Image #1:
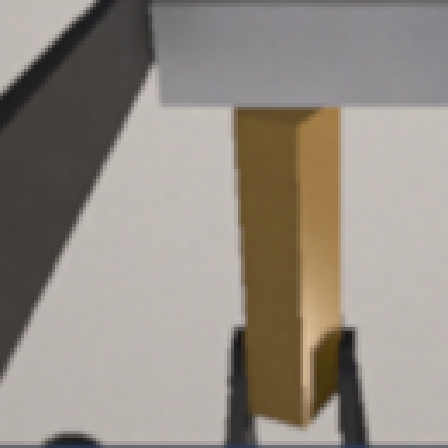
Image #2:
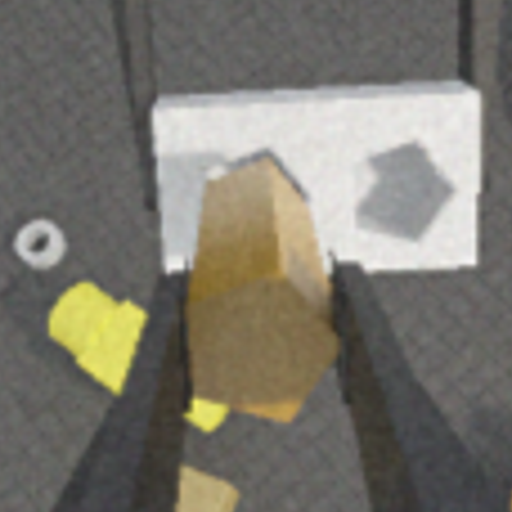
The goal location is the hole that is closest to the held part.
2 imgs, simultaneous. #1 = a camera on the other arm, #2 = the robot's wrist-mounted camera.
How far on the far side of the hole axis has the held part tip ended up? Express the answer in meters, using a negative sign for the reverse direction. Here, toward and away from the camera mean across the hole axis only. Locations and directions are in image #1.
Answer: 0.0000

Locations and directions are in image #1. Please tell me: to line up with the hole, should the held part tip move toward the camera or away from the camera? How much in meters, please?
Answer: 0.0000 m

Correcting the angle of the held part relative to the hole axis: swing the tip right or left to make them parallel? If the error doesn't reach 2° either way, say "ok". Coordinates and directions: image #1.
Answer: ok

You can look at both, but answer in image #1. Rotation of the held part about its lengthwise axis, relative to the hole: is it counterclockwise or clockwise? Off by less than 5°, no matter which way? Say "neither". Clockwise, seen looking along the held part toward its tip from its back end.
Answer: neither

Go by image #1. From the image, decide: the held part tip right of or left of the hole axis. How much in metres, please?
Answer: 0.0000 m
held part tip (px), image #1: (282, 95)
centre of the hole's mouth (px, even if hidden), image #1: (281, 53)
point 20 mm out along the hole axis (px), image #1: (284, 135)
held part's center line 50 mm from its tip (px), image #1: (289, 282)
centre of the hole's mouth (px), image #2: (253, 201)
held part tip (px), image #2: (253, 212)
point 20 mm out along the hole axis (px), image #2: (254, 223)
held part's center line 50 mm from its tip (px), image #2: (256, 280)
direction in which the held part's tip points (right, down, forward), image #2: [-0.02, -0.31, 0.95]
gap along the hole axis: 0.0101 m
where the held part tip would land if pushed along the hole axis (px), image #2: (253, 201)
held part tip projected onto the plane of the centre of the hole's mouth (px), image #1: (281, 53)
